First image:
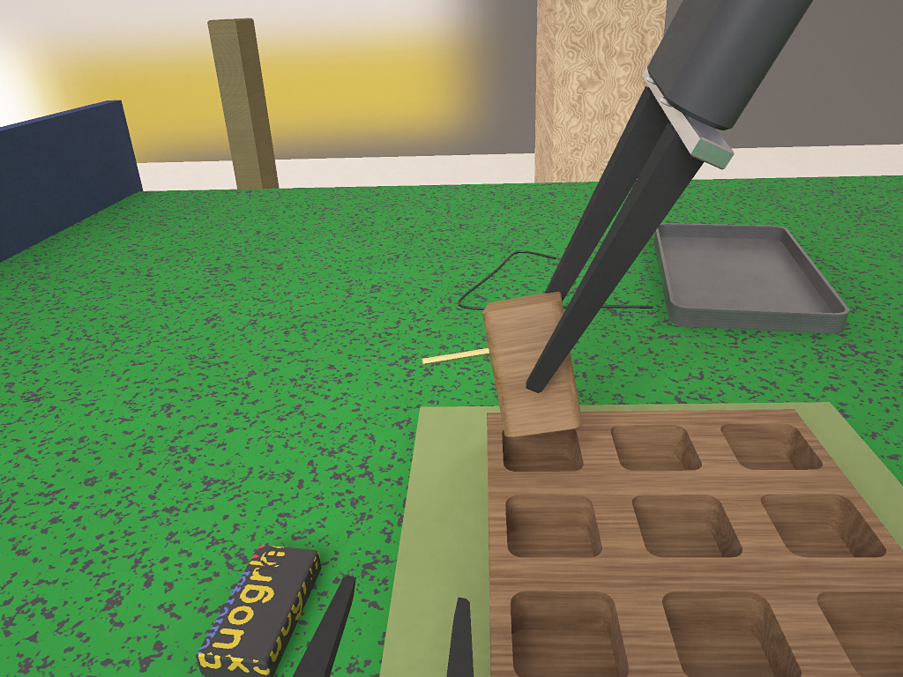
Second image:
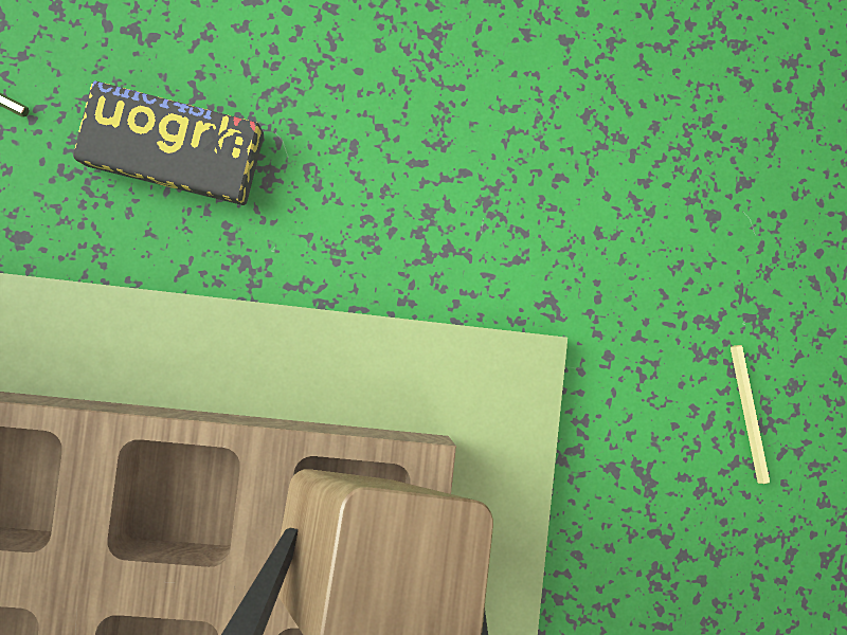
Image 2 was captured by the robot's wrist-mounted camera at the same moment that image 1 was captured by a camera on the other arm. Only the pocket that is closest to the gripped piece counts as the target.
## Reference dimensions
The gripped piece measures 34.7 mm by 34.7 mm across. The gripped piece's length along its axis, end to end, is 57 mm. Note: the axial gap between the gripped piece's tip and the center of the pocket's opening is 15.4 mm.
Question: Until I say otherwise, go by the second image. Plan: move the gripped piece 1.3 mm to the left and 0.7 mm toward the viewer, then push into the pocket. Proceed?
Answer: Not yet. That move goes the wrong way. Tilt the gripped piece's tail end 16.2° to the left and 10.2° away from the viewer, pivoting on its tip. Roll it 4.0° anticlockwise, as seen from its tail end. Move the gripped piece 1.3 mm to the right and 0.7 mm toward the viewer. Then push it straight in.
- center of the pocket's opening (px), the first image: (541,447)
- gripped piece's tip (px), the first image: (543,421)
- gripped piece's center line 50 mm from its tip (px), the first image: (525,316)
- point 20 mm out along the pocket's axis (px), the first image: (542,411)
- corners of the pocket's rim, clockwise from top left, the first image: (501,426), (575,425), (585,471), (503,471)
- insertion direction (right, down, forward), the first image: [0.04, 0.90, 0.44]
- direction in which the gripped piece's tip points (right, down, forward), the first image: [0.19, 0.97, 0.16]
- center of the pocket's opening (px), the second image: (347,518)
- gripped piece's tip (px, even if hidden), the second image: (340,536)
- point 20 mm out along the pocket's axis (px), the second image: (345,539)
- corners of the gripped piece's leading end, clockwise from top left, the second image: (293,468), (403,482), (387,601), (271,595)
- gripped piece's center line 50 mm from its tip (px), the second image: (400,574)
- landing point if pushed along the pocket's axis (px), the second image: (343,520)
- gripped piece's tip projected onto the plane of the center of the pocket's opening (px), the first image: (542,449)
